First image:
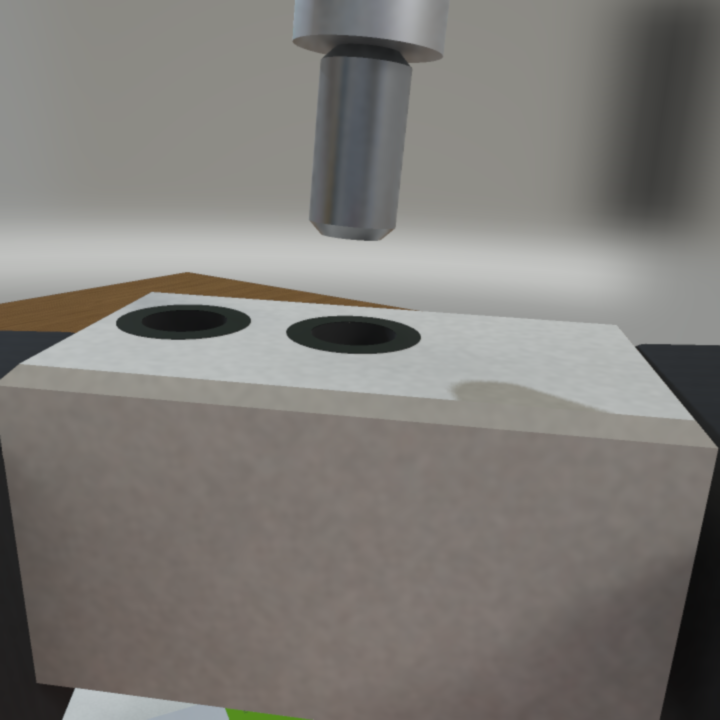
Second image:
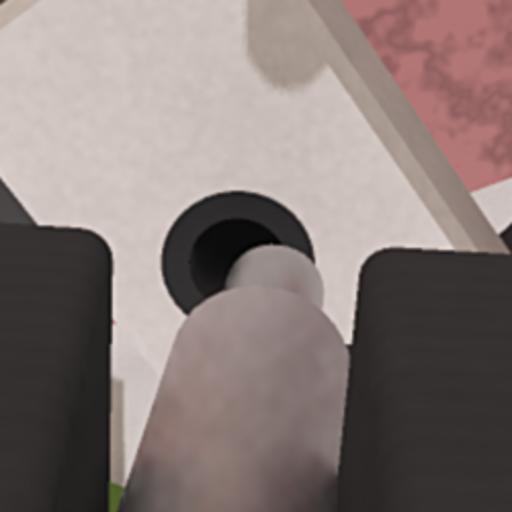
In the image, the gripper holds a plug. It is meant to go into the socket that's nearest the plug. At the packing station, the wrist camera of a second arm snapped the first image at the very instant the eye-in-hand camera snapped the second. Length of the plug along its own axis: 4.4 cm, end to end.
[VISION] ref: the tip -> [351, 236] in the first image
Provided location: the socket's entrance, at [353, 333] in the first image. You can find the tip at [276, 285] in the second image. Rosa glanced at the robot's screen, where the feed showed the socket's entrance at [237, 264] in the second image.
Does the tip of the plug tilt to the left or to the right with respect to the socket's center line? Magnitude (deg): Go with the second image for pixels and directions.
4° right
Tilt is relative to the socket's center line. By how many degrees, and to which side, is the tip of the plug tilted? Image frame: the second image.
4° to the right
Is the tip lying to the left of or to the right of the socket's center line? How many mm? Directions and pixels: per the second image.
2 mm right
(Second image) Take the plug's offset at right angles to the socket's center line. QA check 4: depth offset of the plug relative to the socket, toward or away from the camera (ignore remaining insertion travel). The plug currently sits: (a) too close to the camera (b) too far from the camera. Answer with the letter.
a
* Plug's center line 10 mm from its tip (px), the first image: [366, 68]
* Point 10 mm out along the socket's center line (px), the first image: [359, 187]
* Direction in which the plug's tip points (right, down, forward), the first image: [-0.09, 0.96, 0.26]
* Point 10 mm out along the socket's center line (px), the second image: [234, 331]
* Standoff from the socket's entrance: 7 mm
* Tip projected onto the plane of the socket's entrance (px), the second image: [275, 241]
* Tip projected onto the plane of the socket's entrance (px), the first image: [346, 344]
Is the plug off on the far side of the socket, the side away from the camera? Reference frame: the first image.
No
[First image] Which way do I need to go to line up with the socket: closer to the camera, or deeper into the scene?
Deeper into the scene.
